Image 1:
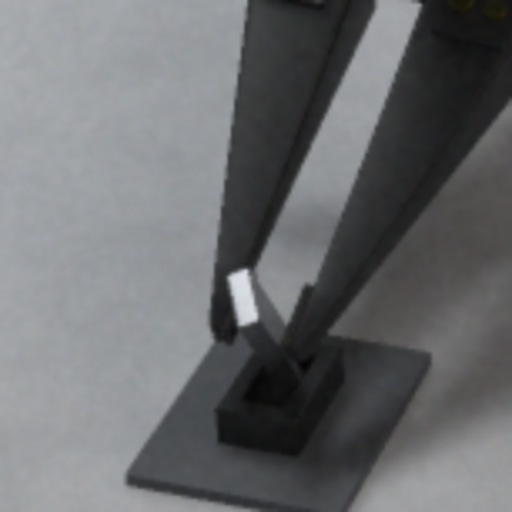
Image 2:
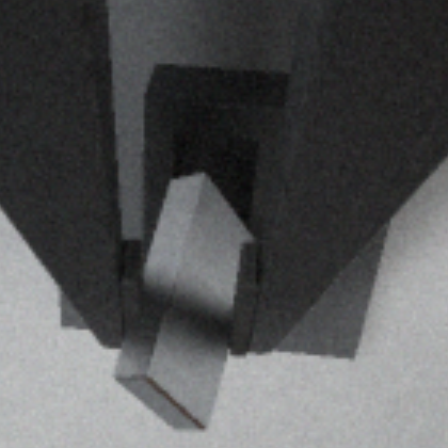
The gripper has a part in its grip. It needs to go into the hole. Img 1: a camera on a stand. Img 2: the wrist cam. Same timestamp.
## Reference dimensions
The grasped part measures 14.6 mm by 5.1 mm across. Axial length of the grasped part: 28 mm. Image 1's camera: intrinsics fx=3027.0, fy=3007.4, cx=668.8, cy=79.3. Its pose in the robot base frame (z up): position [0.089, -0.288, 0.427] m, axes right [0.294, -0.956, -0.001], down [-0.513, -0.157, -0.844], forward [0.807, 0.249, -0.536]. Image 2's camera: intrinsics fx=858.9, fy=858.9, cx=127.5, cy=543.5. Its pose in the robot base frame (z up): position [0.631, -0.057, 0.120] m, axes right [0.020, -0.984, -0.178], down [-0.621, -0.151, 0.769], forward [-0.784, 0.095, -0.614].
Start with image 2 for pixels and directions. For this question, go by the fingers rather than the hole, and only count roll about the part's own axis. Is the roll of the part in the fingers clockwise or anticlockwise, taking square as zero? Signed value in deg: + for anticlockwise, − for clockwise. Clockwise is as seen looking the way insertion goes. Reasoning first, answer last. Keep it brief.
Across its tip, its midline runs from (203, 212) to (230, 207)
Square in the fingers, that would run from (201, 206) to (232, 213)
So it's rolled about 32° anticlockwise
=> 32
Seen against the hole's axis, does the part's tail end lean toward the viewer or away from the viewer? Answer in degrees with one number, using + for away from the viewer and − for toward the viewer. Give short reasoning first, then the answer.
Tip at (216, 210)
20 mm back along its center line: (177, 348)
If it were straight, that would be at (197, 302)
The difference has a component of 59.3 px away from the viewer
At about 6.85 px/mm, that's 59.3 / 6.85 = 8.7 mm
Its tail end leans asin(8.7 / 20) = 26° that way, so its tip points toward the viewer
=> 26
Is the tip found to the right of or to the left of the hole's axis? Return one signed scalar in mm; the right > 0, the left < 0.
0.7
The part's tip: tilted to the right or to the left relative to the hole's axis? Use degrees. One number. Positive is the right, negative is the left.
3
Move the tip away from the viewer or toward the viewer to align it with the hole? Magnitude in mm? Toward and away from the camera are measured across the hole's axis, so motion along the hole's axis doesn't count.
away, 2.2 mm
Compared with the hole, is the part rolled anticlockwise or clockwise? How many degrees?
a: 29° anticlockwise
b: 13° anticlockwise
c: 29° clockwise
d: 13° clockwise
a
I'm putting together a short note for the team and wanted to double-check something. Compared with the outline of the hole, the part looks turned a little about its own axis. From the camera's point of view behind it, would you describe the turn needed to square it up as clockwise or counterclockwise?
Clockwise
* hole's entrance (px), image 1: (279, 377)
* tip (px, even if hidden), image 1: (285, 360)
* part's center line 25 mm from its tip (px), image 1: (248, 304)
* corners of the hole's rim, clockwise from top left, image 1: (274, 346), (318, 354), (284, 408), (239, 400)
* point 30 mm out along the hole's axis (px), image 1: (269, 267)
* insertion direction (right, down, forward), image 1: [0.00, 0.84, 0.54]
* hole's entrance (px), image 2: (211, 211)
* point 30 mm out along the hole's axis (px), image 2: (179, 353)
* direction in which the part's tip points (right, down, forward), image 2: [0.26, -0.94, 0.21]
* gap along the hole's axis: 3.2 mm
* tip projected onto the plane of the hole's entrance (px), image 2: (219, 197)
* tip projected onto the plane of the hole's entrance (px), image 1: (286, 372)
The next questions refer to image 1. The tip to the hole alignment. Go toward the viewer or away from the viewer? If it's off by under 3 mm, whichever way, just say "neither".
neither
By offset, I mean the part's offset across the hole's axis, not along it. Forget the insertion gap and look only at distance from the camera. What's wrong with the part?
Too far from the camera.
